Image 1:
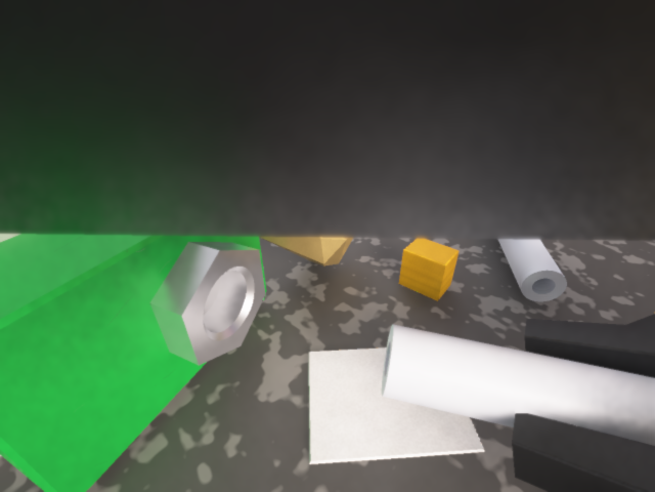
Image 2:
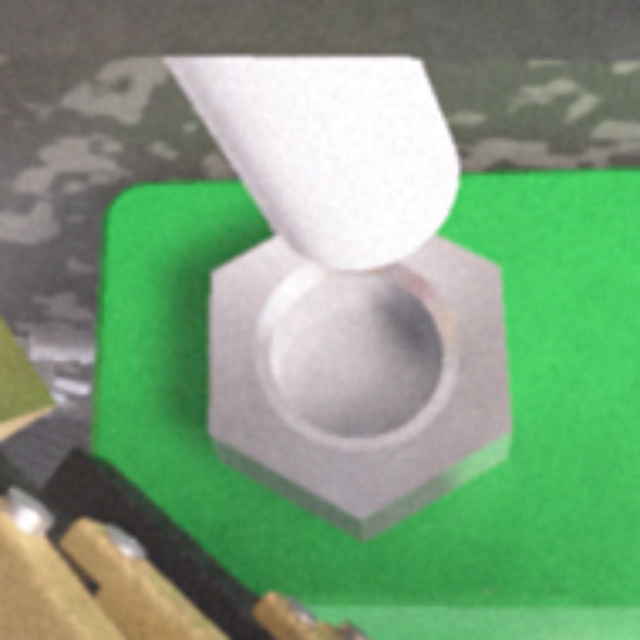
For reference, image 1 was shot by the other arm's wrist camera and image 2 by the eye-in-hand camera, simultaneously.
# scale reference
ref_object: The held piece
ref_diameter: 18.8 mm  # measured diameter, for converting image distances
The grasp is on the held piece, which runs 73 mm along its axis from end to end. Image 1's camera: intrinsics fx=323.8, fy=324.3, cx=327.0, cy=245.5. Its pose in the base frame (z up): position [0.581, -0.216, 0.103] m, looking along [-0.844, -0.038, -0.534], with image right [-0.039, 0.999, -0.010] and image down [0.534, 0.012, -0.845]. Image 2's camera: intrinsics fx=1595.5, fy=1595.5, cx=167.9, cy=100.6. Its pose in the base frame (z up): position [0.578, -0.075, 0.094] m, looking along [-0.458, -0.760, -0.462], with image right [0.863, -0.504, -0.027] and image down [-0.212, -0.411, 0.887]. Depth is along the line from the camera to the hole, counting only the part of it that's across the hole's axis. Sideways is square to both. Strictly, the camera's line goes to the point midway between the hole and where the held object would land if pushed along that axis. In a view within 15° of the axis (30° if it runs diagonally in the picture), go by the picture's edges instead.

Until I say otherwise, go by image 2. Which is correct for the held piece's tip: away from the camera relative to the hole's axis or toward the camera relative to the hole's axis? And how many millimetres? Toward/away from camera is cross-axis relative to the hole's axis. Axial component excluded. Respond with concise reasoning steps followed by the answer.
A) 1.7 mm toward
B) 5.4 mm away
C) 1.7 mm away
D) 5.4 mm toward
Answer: Image 2: tip at (359, 179), hole at (356, 349)
Image 1: tip at (387, 359), hole at (231, 303)
Let g be the gap along the axis, d the offset away from image 2's camera, and s the offset to the right in image 2
s ≈ 1.6 mm
In image 2 it looks 15.9 mm out along the axis: 0.32 g + 0.95 d - 0.01 s = 15.9
In image 1 it looks 44.2 mm out along the axis: 0.83 g + 0.45 d - 0.34 s = 44.2
Solving: g = 54.8 mm, d = -1.7 mm
Final answer: A
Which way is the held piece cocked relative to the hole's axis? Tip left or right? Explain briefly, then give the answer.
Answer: Tip at (359, 179)
20 mm back along its center line: (302, 70)
If it were straight, that would be at (353, 80)
The difference has a component of 50.0 px left
At about 11.85 px/mm, that's 50.0 / 11.85 = 4.2 mm
Its tail end leans asin(4.2 / 20) = 12° that way, so its tip points right
Final answer: Right
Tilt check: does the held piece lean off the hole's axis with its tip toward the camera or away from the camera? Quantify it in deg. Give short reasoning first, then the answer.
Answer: Tip at (359, 179)
20 mm back along its center line: (302, 70)
If it were straight, that would be at (353, 80)
The difference has a component of 16.9 px away from the camera
At about 10.37 px/mm, that's 16.9 / 10.37 = 1.6 mm
Its tail end leans asin(1.6 / 20) = 5° that way, so its tip points toward the camera
Final answer: Toward, 5°
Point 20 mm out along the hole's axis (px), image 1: (281, 320)
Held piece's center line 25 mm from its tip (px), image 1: (483, 380)
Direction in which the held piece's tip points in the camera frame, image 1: [-0.97, -0.17, 0.15]
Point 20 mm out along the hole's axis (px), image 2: (351, 292)
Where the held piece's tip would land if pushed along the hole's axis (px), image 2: (370, 362)
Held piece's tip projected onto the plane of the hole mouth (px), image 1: (227, 302)
